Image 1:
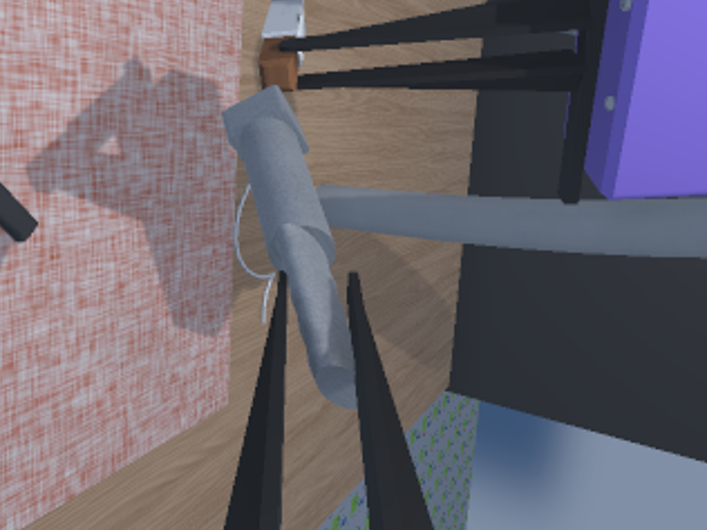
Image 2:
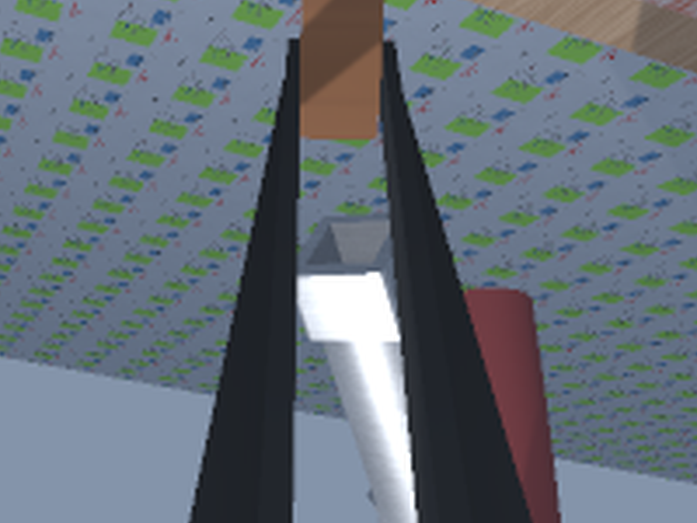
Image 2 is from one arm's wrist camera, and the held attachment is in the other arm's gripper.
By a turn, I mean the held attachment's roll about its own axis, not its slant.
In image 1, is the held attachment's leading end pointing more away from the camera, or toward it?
away
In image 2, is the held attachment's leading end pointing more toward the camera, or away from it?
toward
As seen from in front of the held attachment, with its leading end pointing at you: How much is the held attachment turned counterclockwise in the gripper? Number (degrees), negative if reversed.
-24
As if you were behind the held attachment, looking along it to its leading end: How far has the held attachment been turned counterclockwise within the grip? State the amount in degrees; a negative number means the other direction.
24
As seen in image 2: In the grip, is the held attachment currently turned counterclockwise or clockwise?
clockwise
